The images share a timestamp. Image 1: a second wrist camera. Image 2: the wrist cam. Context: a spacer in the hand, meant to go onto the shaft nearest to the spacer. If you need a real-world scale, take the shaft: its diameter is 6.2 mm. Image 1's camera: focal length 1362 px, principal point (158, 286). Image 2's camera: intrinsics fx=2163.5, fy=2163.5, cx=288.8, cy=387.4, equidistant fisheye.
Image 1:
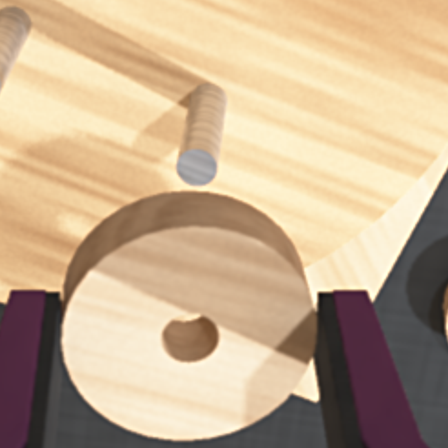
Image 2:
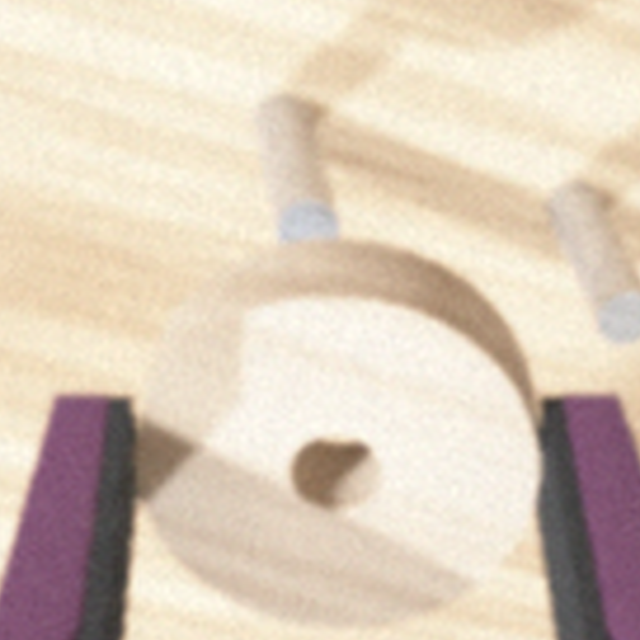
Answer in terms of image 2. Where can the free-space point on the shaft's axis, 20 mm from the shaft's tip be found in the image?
(334, 339)
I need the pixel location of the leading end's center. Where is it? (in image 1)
(184, 297)
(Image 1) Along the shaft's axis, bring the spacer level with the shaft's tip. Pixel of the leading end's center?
(204, 179)
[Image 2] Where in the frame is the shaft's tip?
(308, 229)
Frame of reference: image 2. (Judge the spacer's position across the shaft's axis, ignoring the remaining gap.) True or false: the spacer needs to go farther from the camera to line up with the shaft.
True
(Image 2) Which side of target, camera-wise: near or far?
Near.
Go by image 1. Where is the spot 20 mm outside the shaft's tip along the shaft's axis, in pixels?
(184, 234)
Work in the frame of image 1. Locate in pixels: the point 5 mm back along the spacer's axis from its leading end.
(187, 318)
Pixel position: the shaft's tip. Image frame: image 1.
(196, 168)
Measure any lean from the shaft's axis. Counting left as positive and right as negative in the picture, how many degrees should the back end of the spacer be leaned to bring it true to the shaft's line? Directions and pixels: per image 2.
-9°
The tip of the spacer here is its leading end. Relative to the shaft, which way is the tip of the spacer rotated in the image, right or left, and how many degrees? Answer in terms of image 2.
Right, 9 degrees
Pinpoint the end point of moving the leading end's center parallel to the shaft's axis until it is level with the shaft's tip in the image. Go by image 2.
(296, 213)
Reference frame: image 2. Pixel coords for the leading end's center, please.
(340, 405)
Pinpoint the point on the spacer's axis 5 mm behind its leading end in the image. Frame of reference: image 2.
(338, 440)
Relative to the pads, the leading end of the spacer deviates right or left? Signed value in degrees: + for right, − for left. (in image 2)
3
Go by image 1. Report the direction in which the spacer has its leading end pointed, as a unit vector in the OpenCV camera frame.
[-0.06, -0.52, 0.85]
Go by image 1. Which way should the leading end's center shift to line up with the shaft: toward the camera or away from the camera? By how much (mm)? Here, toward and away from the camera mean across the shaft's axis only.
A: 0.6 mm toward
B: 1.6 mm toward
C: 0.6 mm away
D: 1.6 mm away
B
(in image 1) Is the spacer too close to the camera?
No.
